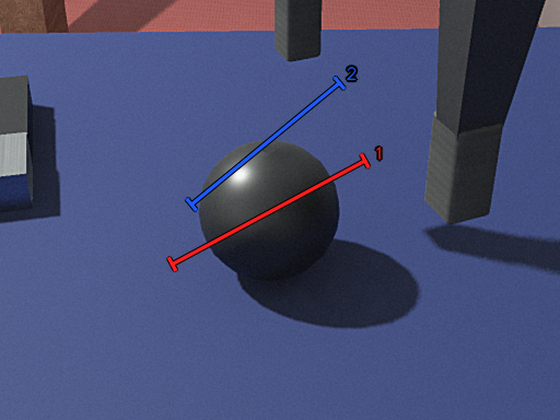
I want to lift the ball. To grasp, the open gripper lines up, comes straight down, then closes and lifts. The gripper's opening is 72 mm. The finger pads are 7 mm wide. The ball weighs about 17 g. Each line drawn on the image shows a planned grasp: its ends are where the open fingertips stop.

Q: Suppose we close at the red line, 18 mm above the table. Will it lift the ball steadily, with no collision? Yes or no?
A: Yes
